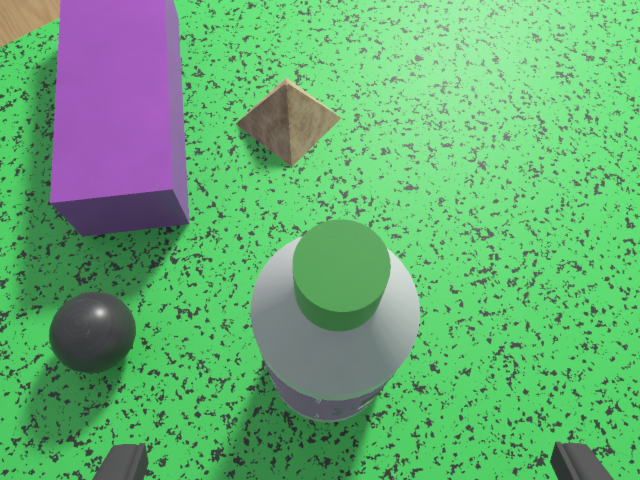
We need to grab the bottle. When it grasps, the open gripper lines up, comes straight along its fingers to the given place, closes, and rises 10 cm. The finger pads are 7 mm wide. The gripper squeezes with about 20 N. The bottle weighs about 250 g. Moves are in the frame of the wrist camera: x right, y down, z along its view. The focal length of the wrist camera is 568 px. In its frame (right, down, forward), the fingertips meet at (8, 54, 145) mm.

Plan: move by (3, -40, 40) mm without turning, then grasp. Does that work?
Yes

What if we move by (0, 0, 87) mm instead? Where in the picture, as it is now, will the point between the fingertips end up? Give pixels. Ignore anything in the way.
(339, 372)
